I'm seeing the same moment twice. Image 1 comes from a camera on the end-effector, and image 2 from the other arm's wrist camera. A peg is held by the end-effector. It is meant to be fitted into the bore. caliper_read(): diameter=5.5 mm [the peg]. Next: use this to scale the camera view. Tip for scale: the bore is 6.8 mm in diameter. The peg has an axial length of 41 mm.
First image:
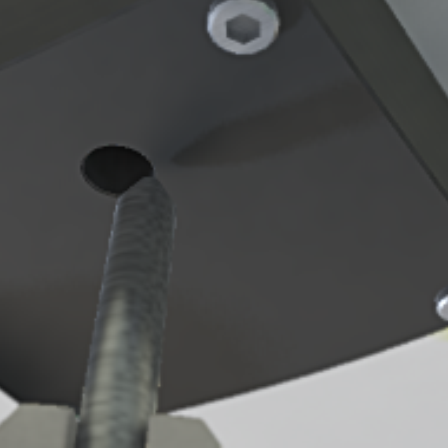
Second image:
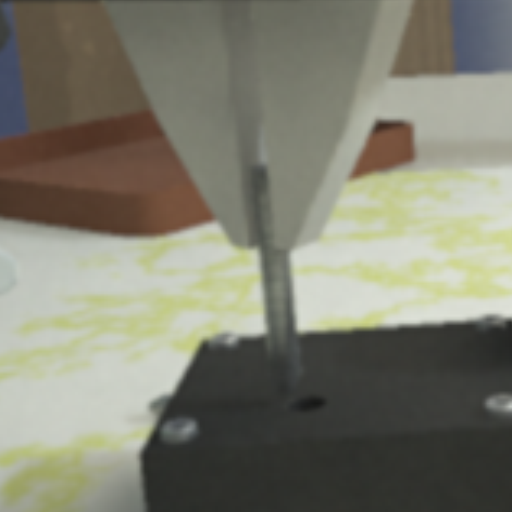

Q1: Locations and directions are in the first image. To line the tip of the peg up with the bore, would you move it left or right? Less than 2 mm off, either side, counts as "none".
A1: Left
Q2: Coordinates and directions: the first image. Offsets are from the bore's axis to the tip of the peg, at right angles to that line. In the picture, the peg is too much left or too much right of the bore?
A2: Too much right
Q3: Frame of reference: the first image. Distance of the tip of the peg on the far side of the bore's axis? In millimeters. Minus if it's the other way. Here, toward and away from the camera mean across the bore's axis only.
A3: -1.3
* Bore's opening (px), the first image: (118, 172)
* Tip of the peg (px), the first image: (150, 183)
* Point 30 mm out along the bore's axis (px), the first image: (70, 443)
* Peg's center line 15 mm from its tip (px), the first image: (132, 309)
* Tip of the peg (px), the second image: (287, 391)
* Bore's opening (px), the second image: (305, 403)
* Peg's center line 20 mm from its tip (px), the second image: (277, 283)
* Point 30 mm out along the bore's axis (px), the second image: (291, 240)
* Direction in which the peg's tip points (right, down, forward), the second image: [0.05, 0.98, 0.20]
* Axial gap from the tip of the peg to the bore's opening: 2.0 mm
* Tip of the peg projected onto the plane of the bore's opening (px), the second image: (288, 402)
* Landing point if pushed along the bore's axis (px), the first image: (152, 168)
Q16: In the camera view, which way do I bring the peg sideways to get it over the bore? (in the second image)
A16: To the right
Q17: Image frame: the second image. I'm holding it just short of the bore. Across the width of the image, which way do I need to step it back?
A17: To the right.
